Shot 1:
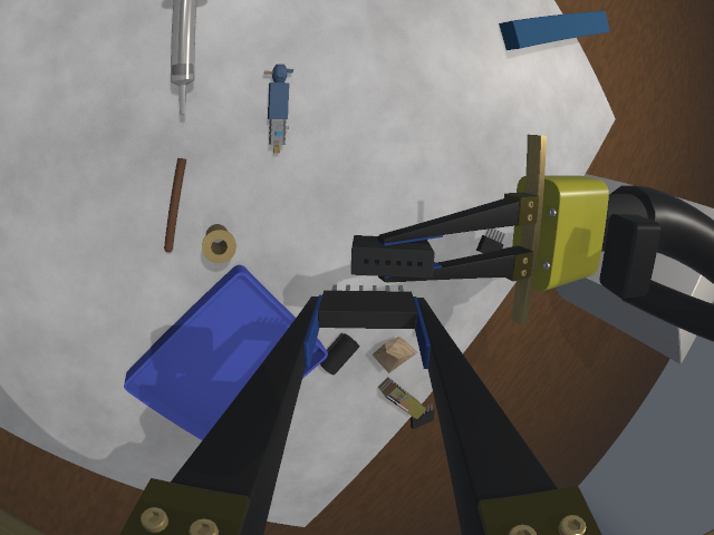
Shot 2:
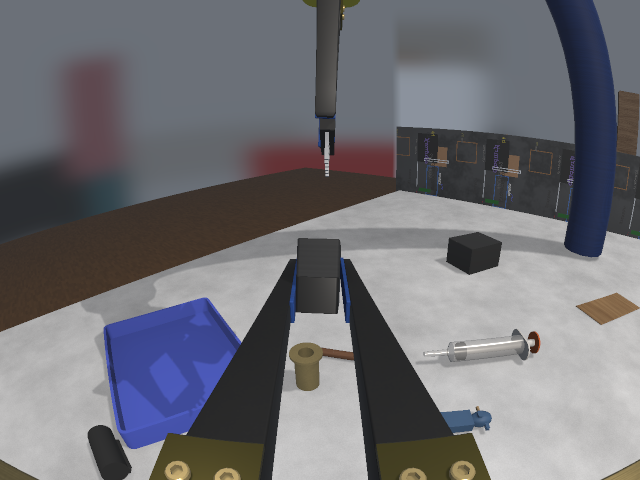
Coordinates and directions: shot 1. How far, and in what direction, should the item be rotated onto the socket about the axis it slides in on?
2.3 degrees clockwise
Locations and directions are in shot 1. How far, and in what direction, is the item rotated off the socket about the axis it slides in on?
2.3 degrees counterclockwise
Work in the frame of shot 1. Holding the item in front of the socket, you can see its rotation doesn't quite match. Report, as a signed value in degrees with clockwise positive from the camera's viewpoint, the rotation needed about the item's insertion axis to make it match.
+2.3 degrees
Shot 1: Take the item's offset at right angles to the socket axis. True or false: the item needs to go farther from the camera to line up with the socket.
True
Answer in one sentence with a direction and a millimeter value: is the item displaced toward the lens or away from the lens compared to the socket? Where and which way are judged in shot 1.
It is displaced 1.8 mm toward the lens.
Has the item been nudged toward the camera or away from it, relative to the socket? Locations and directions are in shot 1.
Toward it
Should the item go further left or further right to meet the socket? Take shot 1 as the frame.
right
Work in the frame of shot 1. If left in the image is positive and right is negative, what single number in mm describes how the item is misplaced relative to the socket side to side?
+11.4 mm
